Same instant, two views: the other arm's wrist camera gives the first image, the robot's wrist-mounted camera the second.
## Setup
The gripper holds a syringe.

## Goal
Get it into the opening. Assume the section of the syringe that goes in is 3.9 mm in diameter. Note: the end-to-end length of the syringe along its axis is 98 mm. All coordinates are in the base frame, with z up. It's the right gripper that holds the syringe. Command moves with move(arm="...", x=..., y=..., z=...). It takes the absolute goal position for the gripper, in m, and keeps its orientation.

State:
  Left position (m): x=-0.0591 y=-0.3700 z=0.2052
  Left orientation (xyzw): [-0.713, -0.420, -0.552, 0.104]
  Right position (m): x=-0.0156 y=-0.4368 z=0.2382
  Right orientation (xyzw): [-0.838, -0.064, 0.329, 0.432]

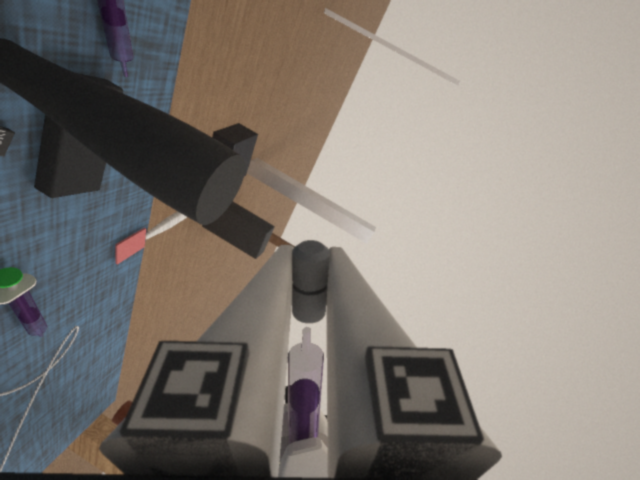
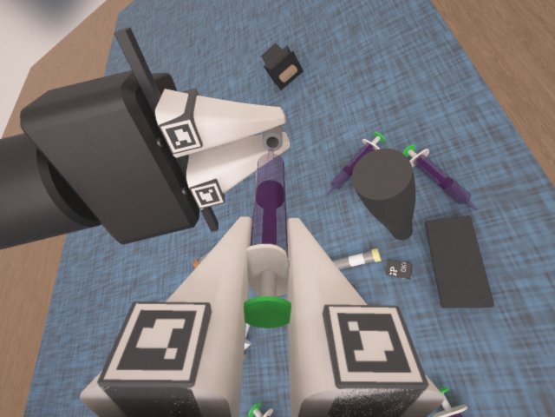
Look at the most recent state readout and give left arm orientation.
[-0.713, -0.420, -0.552, 0.104]
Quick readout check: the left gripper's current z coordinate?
0.2052
